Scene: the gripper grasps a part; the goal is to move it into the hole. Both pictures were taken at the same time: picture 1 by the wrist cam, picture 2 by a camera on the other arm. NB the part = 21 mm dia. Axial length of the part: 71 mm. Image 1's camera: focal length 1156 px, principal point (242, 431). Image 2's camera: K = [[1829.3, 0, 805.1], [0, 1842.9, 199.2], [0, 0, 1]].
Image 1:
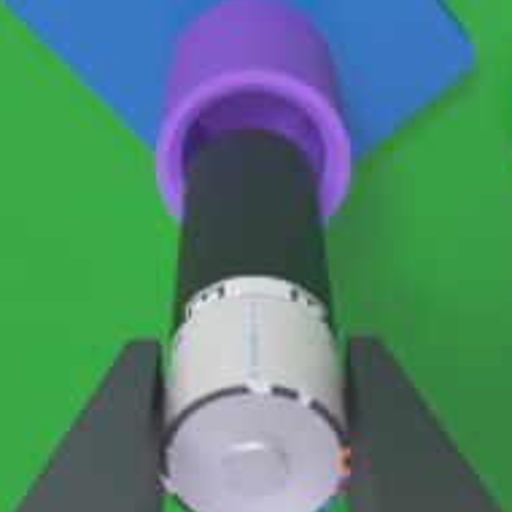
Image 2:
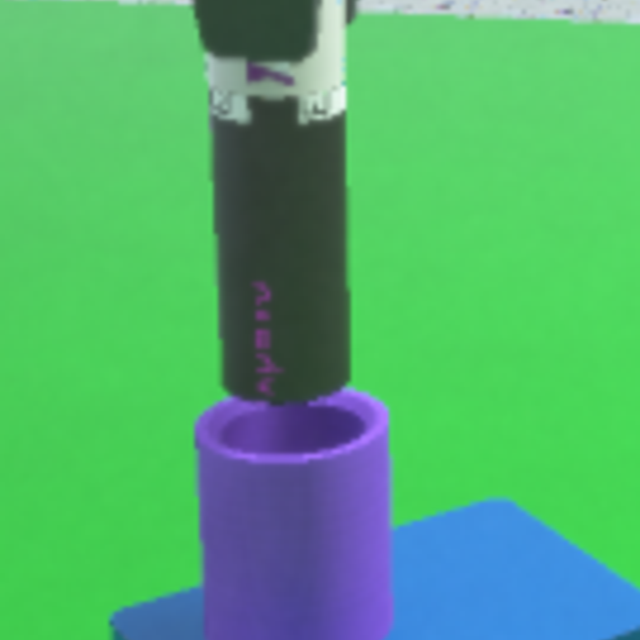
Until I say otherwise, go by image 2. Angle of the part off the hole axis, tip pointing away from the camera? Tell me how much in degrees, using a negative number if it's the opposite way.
0.0

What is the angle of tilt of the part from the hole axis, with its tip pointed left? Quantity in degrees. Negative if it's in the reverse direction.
0.0
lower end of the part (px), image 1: (251, 190)
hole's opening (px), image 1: (253, 166)
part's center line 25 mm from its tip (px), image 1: (252, 266)
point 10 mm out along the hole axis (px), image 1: (253, 193)
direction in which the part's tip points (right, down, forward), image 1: [0.00, -0.59, 0.80]
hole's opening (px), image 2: (293, 421)
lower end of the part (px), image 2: (287, 381)
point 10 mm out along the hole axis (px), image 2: (291, 365)
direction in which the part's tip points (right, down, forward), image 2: [-0.05, 0.96, 0.29]
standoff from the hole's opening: 0.69 cm
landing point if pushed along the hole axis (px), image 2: (288, 419)
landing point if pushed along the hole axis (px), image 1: (250, 171)
